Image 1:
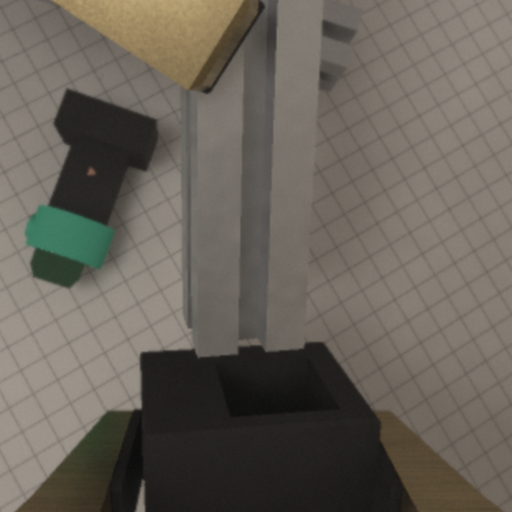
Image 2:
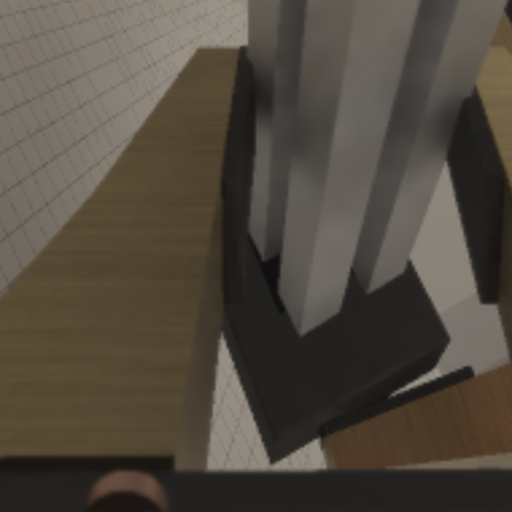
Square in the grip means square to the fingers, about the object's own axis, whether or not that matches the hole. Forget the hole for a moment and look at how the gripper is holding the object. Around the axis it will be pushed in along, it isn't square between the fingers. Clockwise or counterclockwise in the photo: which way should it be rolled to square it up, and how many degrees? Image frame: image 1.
clockwise, 29 degrees
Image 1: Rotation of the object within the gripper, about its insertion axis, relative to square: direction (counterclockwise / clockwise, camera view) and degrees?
counterclockwise, 29°
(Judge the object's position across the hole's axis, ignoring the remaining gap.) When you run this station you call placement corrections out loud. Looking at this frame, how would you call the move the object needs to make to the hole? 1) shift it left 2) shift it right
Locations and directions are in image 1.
2
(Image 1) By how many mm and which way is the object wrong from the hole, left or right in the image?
7.1 mm left
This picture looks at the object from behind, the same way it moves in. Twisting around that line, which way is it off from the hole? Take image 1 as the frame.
Counterclockwise.
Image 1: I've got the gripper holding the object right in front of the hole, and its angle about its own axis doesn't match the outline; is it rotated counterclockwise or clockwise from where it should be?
It's rotated 3° counterclockwise from where it should be.
